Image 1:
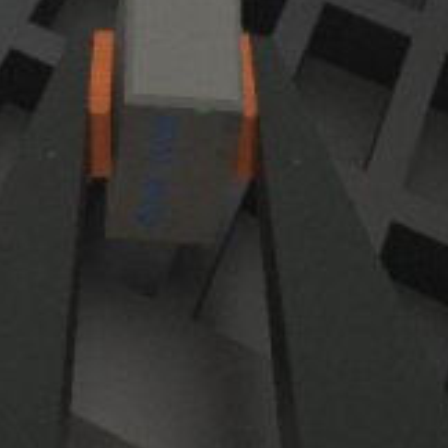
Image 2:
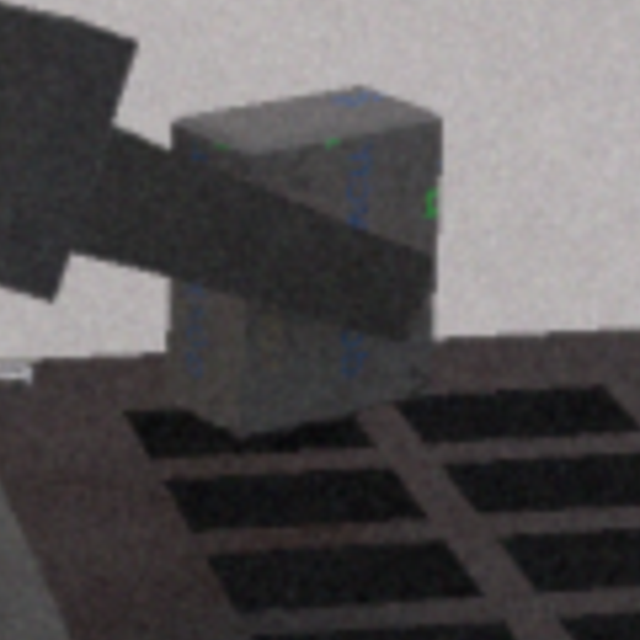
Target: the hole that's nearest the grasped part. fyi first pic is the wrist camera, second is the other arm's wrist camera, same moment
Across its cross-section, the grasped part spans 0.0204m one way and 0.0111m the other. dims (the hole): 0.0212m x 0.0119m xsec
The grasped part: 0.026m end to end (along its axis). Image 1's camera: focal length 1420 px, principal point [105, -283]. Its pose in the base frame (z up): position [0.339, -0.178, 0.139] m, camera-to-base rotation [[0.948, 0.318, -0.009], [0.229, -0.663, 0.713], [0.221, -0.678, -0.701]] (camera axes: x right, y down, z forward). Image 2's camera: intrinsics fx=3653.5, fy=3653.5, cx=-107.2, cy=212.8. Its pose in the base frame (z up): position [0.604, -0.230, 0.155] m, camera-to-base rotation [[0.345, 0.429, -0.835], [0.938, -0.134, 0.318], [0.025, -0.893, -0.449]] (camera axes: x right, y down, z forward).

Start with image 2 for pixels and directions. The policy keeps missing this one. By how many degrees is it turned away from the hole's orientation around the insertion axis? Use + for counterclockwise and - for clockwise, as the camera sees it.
22.6°

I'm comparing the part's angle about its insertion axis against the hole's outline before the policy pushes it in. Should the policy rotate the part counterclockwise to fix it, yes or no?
No.

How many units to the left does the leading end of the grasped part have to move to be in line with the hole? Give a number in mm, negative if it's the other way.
+0.1

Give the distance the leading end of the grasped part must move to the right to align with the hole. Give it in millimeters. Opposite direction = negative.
-0.1

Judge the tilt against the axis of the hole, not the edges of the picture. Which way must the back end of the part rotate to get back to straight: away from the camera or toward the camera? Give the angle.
Toward the camera, 1.6°

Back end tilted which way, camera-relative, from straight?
Away from the camera.

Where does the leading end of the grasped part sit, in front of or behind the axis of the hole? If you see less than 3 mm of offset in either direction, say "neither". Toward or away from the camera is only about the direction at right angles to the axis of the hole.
neither
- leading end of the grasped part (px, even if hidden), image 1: [158, 156]
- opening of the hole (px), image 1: [142, 195]
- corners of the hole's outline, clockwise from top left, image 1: [131, 101], [224, 143], [153, 300], [54, 251]
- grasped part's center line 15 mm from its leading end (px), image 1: [172, 77]
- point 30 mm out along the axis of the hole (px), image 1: [177, 42]
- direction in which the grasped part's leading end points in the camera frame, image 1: [-0.07, 0.74, 0.67]
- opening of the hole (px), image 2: [293, 498]
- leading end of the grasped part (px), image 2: [298, 401]
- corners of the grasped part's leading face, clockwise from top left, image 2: [176, 405], [349, 366], [419, 398], [243, 439]
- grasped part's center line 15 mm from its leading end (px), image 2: [303, 237]
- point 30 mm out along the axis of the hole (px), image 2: [307, 174]
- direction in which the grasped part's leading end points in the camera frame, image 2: [0.00, 0.96, 0.30]
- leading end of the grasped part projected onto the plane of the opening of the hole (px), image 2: [293, 502]
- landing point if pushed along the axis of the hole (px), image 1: [148, 200]

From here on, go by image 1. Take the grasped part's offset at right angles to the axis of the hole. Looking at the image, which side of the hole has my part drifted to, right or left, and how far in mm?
Right, 0.8 mm
